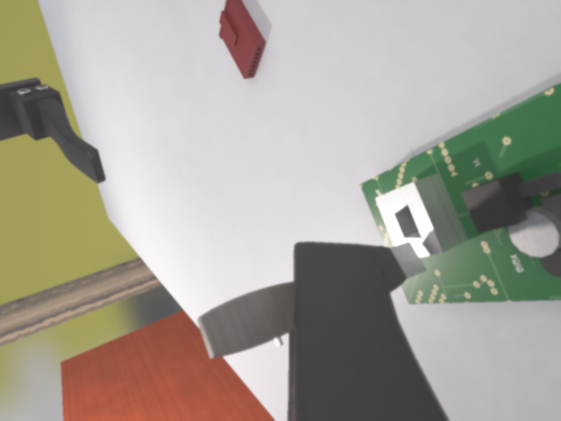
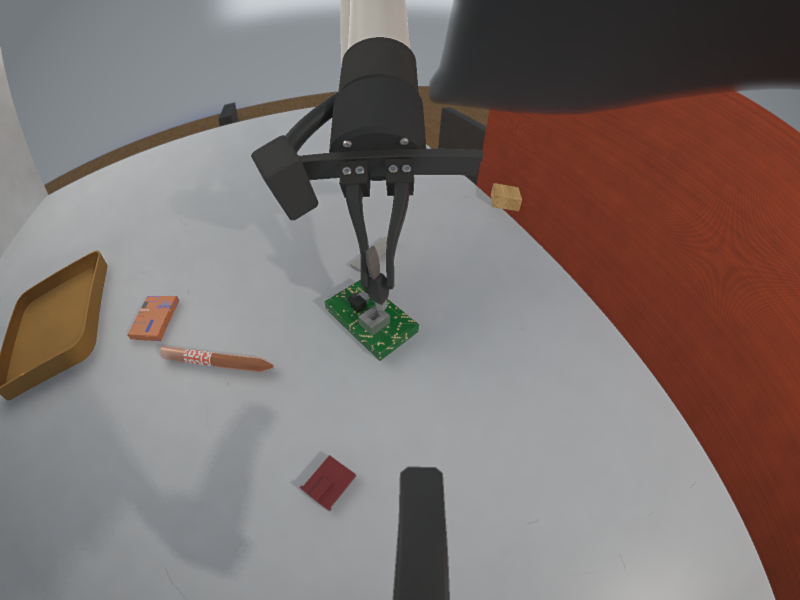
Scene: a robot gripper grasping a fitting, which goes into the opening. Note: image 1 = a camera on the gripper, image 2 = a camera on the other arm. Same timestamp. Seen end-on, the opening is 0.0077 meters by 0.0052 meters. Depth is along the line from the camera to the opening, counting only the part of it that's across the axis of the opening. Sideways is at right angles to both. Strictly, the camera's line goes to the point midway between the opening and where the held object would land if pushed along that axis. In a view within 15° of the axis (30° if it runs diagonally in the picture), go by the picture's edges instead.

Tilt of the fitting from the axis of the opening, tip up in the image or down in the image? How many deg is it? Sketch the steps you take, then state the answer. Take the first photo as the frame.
Tip at (411, 259)
30 mm back along its center line: (292, 304)
If it were straight, that would be at (289, 320)
The difference has a component of 14.0 px up in the image
At about 6.12 px/mm, that's 14.0 / 6.12 = 2.3 mm
Its rear end leans asin(2.3 / 30) = 4° that way, so its tip points down in the image
=> 4° down
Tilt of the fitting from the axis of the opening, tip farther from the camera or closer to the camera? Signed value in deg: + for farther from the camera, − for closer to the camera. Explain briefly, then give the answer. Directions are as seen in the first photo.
If it were straight, the fitting would be seen about 49° from end-on
It's seen about 42° from end-on
Its rear end leans 49 - 42 = 7° closer to the camera, so its tip points farther from the camera
=> 7
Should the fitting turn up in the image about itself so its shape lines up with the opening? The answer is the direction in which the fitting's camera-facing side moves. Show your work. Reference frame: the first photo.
Across its tip, its midline runs from (403, 245) to (420, 274)
Matched to the opening, that would run from (406, 244) to (417, 275)
So it's rolled about 16° up in the image
=> no
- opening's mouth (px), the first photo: (406, 223)
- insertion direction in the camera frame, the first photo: [0.85, -0.30, 0.44]
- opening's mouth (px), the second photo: (374, 315)
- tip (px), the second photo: (382, 307)
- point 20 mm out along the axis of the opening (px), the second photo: (373, 293)
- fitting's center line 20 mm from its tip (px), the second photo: (377, 284)
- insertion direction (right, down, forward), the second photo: [-0.03, 0.68, 0.74]
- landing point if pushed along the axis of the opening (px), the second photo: (382, 310)
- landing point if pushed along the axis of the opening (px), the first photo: (420, 255)
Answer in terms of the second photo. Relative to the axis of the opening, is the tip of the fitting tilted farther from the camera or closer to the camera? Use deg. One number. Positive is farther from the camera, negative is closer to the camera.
-1
